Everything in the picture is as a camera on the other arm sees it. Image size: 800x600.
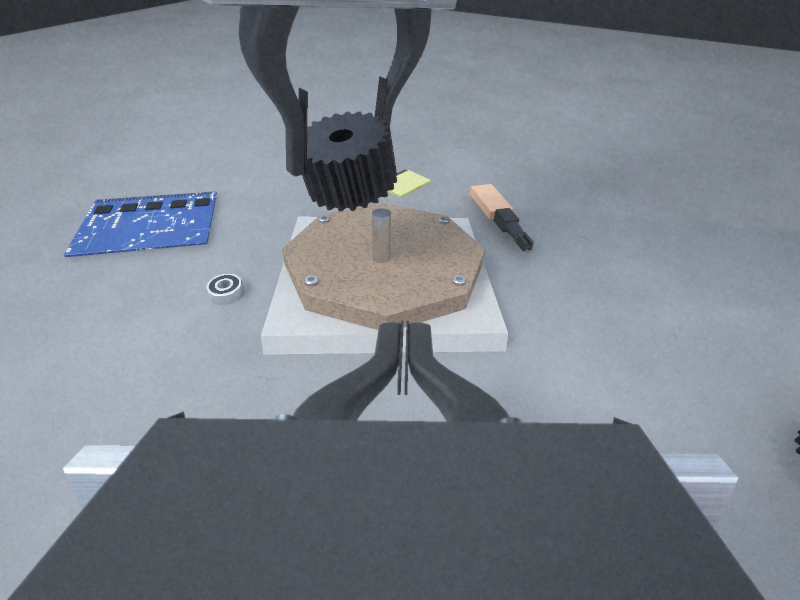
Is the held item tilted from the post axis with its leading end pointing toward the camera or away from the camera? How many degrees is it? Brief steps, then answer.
If it were straight, the held item would be seen about 67° from end-on
It's seen about 57° from end-on
Its back end leans 67 - 57 = 10° toward the camera, so its leading end points away from the camera
=> 10 degrees away
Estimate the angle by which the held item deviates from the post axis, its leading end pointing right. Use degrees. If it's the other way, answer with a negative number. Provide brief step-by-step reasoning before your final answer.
Leading end at (352, 182)
20 mm back along its center line: (342, 140)
If it were straight, that would be at (350, 135)
The difference has a component of 8.4 px left
At about 2.52 px/mm, that's 8.4 / 2.52 = 3.3 mm
Its back end leans asin(3.3 / 20) = 9° that way, so its leading end points right
=> 9
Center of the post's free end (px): (381, 212)
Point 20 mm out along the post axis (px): (381, 170)
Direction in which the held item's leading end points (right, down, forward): [0.11, 0.63, 0.77]
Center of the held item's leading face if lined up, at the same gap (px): (381, 181)
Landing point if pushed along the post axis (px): (354, 214)
